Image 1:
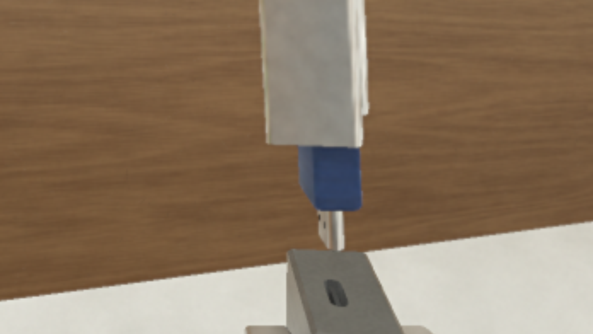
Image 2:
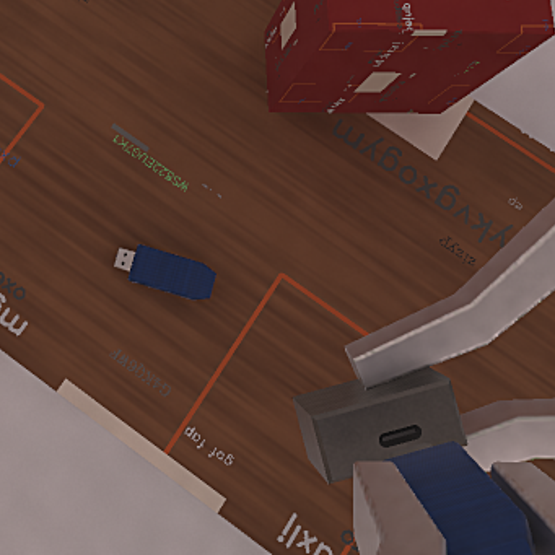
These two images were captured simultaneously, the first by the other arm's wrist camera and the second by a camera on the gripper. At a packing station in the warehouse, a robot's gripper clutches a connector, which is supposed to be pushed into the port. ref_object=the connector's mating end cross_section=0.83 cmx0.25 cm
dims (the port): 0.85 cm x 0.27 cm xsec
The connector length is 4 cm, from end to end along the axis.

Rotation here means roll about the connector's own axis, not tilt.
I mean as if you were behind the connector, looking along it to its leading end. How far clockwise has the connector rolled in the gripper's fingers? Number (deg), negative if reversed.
-16

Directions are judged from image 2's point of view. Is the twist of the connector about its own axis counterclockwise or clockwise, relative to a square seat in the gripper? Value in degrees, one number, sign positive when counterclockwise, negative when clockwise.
16

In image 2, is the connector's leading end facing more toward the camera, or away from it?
away
